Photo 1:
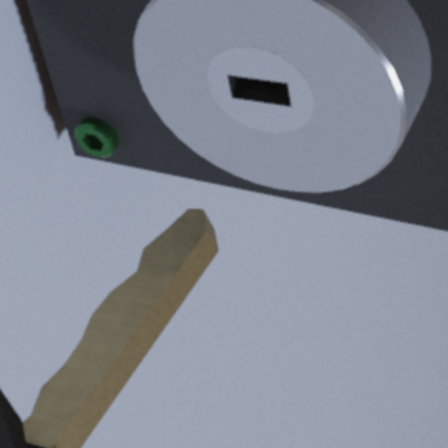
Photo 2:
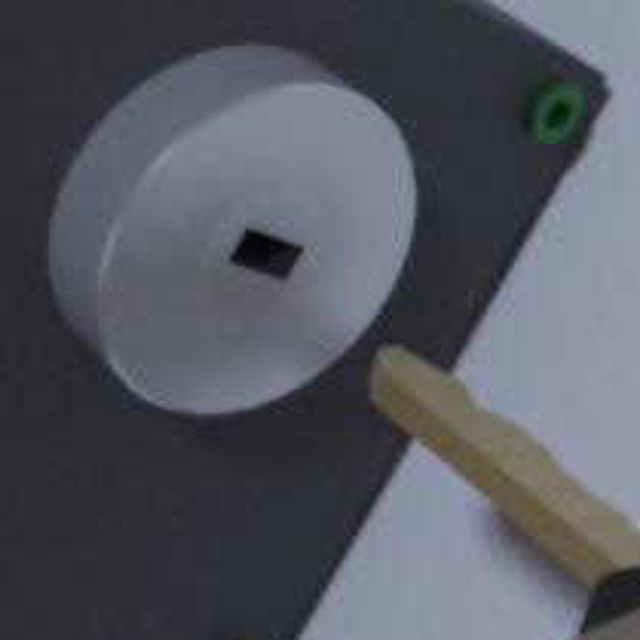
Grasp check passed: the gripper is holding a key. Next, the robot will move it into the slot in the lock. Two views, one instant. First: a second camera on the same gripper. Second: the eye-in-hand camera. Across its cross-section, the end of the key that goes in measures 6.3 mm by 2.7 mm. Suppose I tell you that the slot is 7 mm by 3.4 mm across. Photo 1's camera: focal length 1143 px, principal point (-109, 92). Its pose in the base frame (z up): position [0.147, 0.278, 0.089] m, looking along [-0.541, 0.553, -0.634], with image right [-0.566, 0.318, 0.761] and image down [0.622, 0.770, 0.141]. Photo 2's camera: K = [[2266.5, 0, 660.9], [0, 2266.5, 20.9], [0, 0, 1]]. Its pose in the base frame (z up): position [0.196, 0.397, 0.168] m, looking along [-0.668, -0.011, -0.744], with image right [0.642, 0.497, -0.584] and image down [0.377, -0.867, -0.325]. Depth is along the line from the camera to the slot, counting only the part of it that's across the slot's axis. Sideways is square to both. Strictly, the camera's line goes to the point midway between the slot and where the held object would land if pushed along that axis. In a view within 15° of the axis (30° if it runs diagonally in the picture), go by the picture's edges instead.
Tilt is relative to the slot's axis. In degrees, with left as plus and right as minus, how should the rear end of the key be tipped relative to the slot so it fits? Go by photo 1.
-3.4°

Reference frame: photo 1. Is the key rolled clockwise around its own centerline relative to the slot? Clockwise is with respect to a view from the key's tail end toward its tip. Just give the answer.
no

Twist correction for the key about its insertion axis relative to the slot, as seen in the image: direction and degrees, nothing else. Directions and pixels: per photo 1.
clockwise 17.0°

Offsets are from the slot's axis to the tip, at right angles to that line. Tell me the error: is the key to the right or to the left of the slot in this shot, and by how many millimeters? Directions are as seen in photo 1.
To the right, 1.9 millimeters

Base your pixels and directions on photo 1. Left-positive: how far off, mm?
-1.9 mm

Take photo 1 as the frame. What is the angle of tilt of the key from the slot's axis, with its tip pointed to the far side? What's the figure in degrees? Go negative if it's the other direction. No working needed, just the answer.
-1.8

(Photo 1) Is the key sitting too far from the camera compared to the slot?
No

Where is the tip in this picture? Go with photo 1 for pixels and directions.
(201, 219)

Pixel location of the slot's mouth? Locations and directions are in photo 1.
(259, 90)

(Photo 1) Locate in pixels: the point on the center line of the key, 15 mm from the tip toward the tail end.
(124, 325)

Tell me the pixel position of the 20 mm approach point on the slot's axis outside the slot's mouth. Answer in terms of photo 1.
(182, 212)

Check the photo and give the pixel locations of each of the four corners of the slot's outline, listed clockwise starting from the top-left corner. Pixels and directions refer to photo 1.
(227, 74), (287, 82), (291, 106), (231, 97)

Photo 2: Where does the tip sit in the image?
(383, 362)

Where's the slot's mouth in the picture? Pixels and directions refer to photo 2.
(266, 254)

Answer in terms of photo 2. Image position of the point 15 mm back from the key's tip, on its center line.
(506, 463)

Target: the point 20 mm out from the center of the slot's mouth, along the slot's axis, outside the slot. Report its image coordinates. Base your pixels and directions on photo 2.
(400, 367)

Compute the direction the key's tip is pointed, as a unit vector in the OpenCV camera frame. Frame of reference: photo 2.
[-0.68, -0.40, 0.62]

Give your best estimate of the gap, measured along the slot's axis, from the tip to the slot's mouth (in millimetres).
20.2

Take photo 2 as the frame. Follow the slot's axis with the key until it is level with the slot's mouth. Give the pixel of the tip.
(248, 247)

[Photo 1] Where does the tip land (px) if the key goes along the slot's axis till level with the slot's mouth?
(278, 93)
